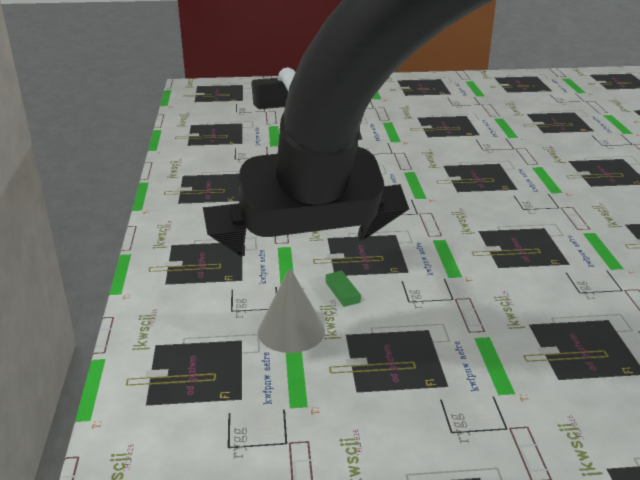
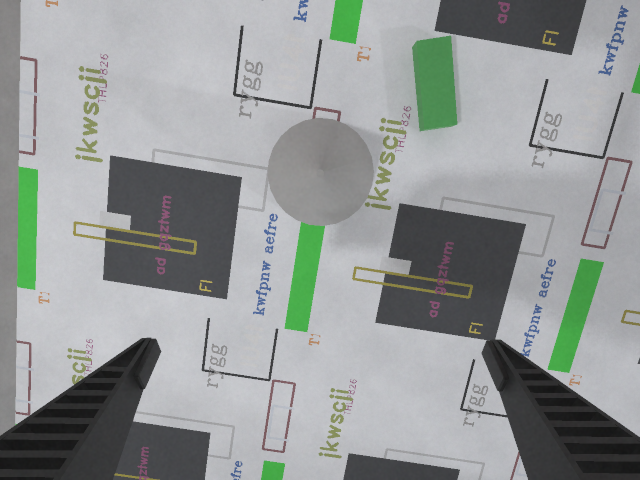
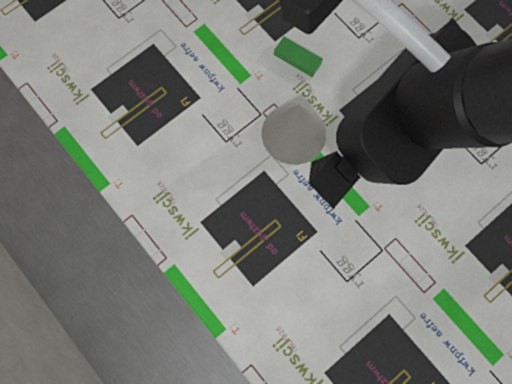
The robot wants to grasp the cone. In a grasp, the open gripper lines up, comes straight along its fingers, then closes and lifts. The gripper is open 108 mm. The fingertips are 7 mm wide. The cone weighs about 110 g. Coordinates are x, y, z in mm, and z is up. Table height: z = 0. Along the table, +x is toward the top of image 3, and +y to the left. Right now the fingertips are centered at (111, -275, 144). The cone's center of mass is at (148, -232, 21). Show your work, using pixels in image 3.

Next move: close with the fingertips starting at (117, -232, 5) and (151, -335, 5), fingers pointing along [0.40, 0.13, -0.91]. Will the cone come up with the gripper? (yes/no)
Open fingertips: (295, 157) and (385, 129)
Their height above the table: 5 mm
Way in: a finger hits the cone at (295, 156).
Answer: no
